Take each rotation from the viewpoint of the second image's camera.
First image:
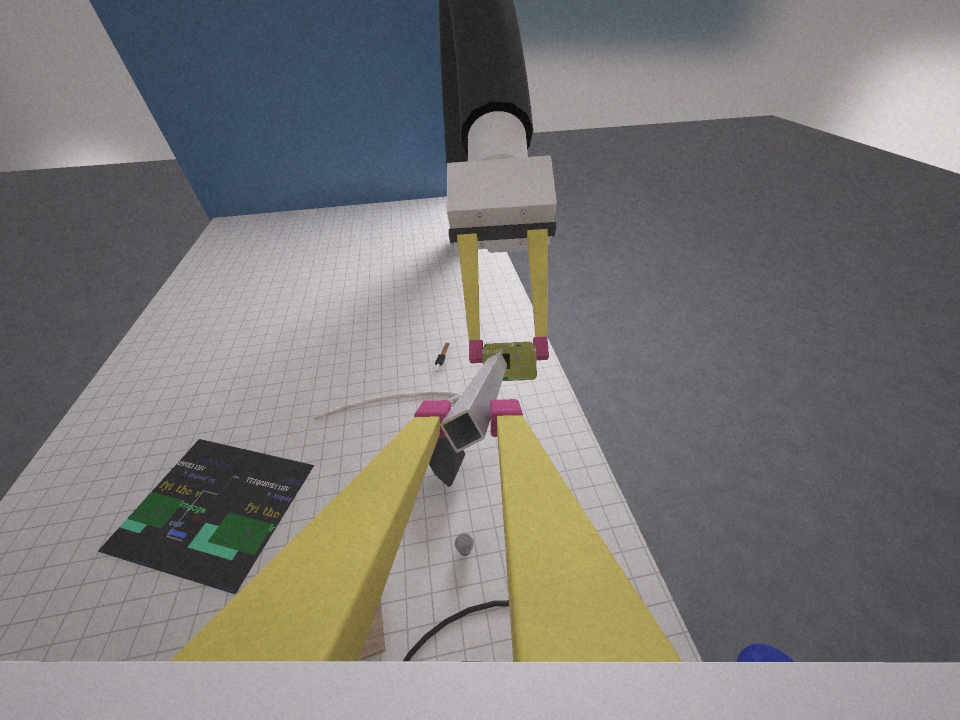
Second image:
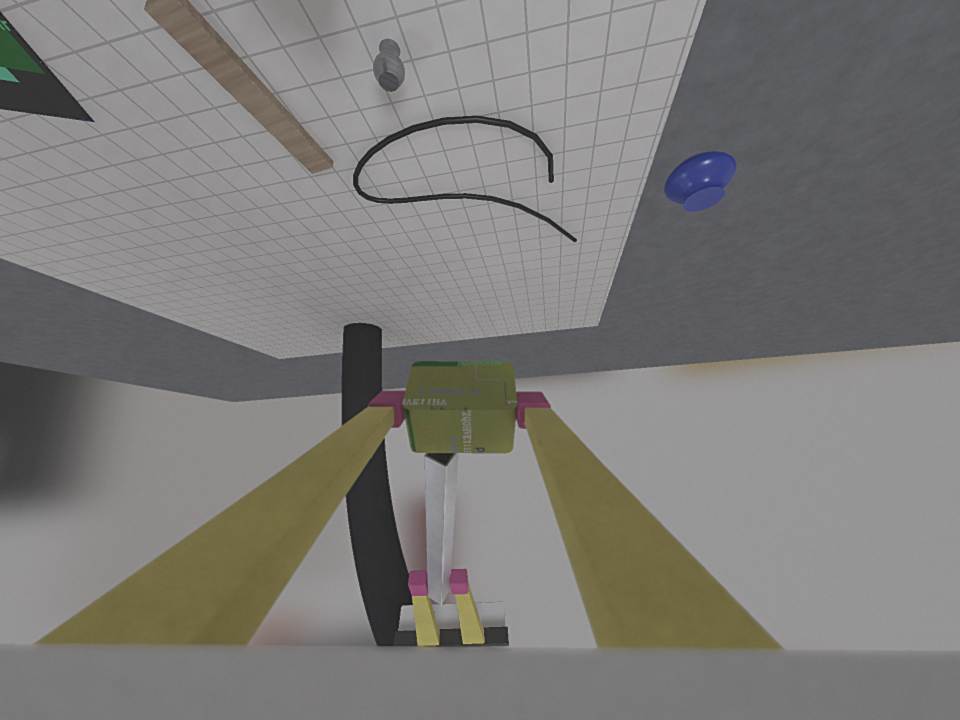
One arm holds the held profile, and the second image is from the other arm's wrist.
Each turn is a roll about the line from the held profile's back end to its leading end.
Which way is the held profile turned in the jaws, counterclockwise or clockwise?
clockwise
